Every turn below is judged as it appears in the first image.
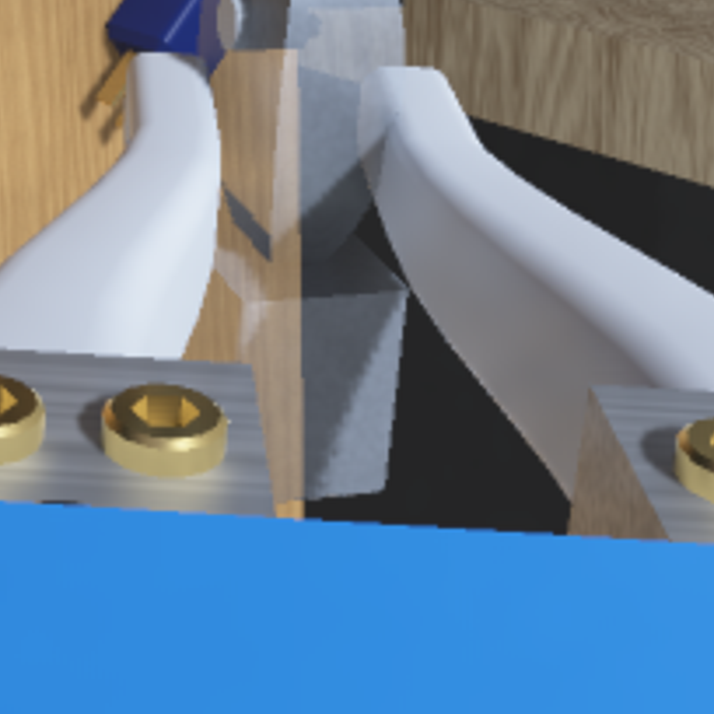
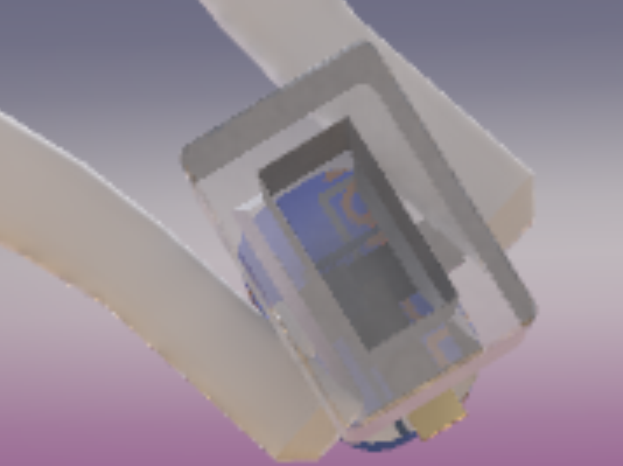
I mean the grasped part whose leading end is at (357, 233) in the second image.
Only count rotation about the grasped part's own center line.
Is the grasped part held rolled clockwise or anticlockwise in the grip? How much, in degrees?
Anticlockwise, 16.4°

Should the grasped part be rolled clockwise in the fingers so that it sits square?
Yes

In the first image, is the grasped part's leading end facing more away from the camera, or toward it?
Away
